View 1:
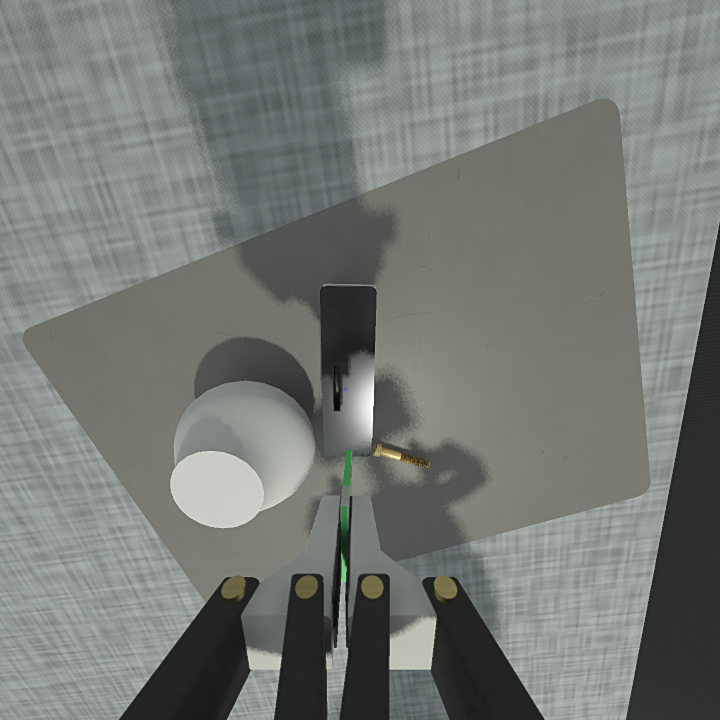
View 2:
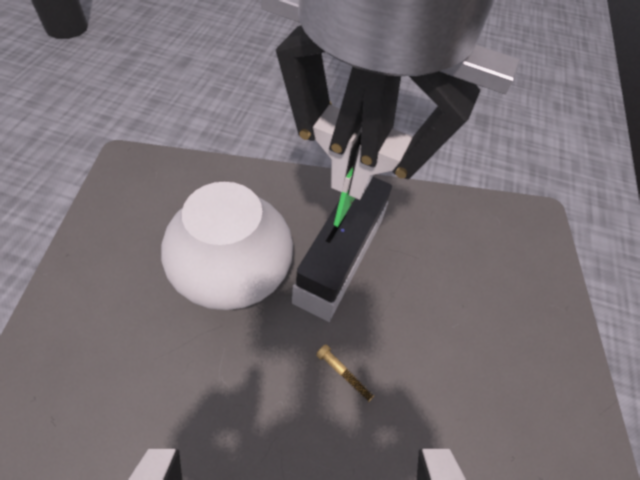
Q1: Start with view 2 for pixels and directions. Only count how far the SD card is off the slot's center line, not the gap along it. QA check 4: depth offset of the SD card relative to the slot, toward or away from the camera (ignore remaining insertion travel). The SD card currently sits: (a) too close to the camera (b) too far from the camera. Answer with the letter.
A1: a
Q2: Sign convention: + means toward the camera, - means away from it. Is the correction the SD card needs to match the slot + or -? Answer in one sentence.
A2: The correction is -.
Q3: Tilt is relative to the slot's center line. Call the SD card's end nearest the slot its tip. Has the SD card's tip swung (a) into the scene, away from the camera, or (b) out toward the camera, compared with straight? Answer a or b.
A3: b
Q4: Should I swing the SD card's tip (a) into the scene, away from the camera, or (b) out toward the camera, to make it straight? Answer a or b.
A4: a
